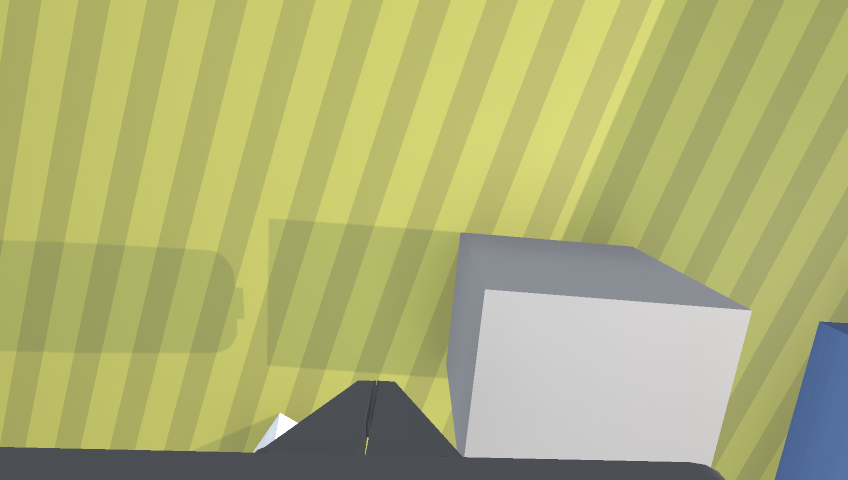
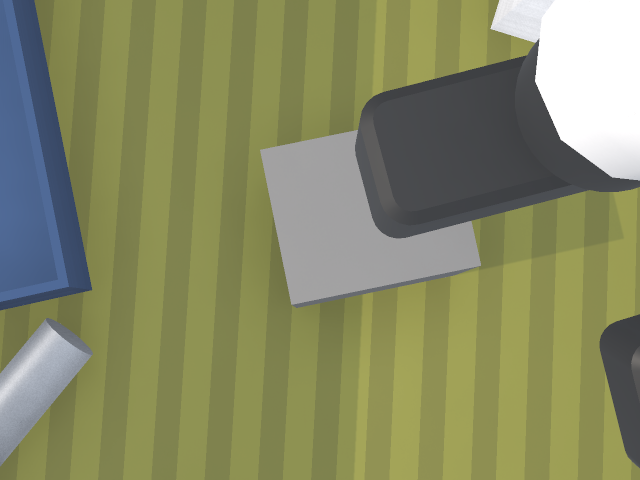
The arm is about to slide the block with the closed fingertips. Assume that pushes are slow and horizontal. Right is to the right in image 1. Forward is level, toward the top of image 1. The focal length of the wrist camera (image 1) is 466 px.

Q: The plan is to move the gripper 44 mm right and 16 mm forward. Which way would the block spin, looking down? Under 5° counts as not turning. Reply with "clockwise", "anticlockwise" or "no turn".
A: clockwise

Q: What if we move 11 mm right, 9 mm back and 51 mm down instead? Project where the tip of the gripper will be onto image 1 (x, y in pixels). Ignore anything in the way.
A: [414, 341]

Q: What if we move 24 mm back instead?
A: [378, 453]
